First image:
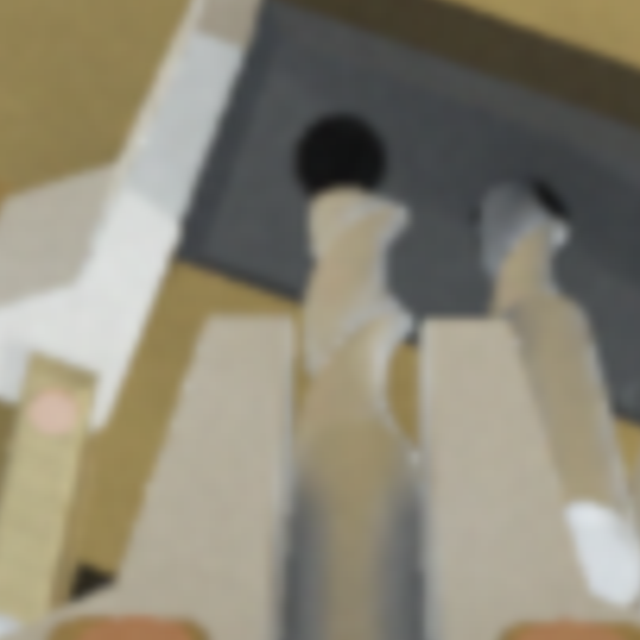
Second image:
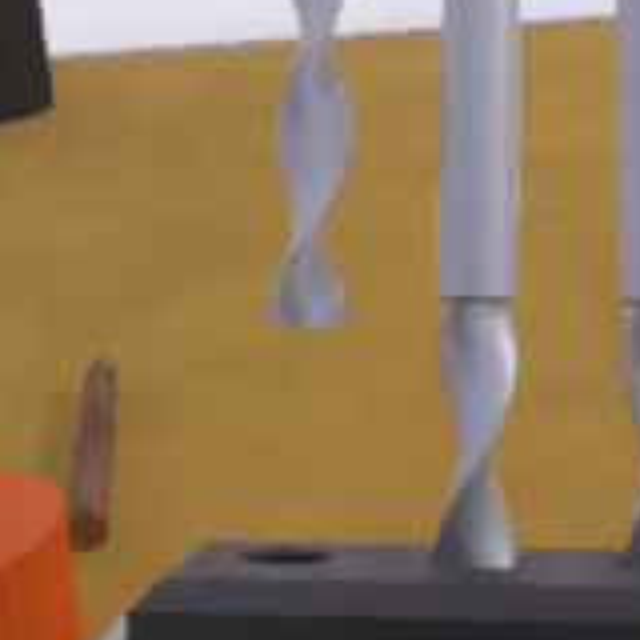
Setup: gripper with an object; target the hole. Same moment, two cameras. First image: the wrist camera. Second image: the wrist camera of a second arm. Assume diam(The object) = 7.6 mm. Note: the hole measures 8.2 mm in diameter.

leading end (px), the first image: (359,214)
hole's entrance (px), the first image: (340,161)
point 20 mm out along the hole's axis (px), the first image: (336,250)
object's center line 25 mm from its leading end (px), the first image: (357,354)
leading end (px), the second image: (306,326)
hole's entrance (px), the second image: (285,556)
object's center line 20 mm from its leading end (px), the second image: (314,119)
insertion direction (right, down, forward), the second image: [-0.02, 0.98, -0.21]
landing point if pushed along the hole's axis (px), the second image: (298,550)
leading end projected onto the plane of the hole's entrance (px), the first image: (361,127)
